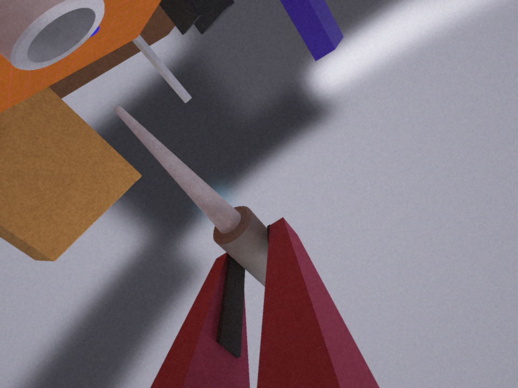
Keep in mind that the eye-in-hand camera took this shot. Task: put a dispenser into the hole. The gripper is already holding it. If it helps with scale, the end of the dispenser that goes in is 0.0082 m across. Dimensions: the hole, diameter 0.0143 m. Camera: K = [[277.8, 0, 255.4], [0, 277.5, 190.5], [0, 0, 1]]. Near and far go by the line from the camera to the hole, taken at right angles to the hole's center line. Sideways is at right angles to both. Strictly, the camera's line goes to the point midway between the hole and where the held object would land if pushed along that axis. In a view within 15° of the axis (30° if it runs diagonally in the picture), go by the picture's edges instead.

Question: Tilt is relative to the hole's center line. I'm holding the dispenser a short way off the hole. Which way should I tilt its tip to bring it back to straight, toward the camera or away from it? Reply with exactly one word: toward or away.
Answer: away
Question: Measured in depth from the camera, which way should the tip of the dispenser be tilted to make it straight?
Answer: Away from the camera
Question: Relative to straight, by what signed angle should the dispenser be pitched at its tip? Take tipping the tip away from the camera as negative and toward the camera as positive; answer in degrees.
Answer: -9°
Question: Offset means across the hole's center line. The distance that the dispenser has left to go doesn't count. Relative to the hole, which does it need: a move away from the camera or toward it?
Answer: toward
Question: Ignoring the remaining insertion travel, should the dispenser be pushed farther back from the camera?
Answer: No.
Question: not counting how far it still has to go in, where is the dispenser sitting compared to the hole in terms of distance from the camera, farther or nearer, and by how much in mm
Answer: farther, 9.1 mm
